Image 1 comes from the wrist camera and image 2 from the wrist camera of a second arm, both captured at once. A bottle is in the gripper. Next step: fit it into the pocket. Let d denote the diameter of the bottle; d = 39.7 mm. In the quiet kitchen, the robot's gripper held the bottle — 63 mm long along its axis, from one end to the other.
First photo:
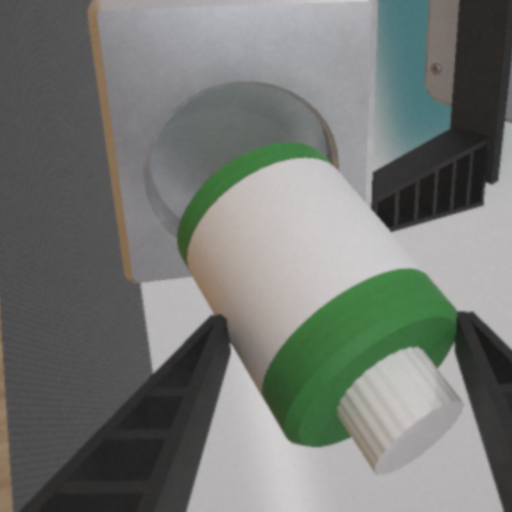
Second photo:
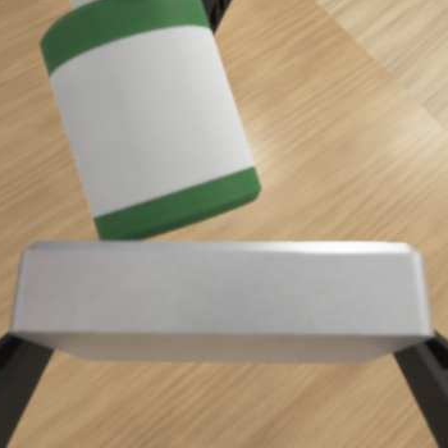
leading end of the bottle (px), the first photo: x=254, y=206
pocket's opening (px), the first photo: x=244, y=174
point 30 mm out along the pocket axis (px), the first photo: x=259, y=236
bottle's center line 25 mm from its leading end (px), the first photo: x=310, y=284
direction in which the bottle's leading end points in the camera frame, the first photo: [-0.54, -0.61, 0.58]
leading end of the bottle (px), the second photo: x=184, y=222
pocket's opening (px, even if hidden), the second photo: x=192, y=277
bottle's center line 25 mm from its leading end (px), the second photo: x=152, y=121
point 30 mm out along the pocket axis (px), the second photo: x=196, y=156
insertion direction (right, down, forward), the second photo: [-0.01, 0.91, -0.42]
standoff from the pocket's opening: 12.7 mm
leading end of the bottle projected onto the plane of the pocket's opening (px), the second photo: x=182, y=276
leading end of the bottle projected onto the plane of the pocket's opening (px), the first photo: x=248, y=182
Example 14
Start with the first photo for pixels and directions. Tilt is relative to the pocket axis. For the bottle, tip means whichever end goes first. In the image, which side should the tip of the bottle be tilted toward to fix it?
Right
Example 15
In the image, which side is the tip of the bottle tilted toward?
Left
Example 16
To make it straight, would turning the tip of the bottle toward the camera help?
No
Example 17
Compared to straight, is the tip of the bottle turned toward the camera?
Yes
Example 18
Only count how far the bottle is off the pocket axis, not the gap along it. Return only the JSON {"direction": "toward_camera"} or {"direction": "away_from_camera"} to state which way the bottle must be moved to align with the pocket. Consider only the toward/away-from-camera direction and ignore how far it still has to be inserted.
{"direction": "toward_camera"}
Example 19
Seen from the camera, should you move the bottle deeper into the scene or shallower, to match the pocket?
Shallower
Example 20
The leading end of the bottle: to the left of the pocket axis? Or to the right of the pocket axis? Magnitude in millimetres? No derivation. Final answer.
right, 0.6 mm
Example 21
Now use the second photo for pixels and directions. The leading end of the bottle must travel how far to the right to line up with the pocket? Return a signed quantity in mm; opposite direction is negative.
2.3
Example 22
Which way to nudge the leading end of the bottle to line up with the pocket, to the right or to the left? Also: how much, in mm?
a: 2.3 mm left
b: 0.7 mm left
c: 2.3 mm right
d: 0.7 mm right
c
